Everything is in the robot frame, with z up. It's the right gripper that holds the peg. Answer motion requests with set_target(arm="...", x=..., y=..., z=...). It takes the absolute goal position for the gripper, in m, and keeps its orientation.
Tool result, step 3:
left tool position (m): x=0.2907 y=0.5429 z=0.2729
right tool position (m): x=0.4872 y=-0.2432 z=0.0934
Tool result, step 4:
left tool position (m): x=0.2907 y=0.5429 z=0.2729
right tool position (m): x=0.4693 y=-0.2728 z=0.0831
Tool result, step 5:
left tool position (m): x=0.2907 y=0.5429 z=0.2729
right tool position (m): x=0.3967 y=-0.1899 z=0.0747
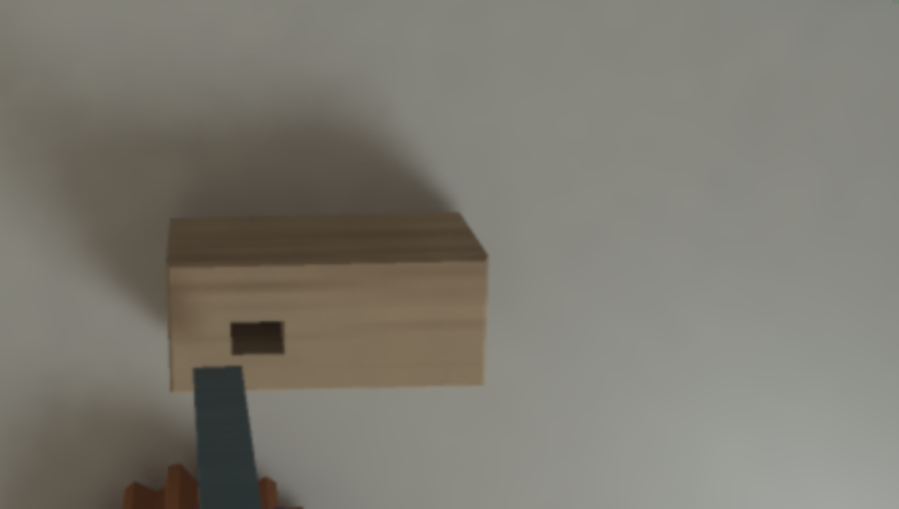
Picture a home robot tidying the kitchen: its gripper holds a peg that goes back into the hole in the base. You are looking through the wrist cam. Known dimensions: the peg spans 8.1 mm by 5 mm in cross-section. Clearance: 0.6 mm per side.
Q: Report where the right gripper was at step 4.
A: x=0.4693 y=-0.2728 z=0.0831

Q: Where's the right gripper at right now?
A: x=0.3967 y=-0.1899 z=0.0747

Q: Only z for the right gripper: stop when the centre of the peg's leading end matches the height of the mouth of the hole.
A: set_target(arm="right", x=0.3967, y=-0.1899, z=0.0674)
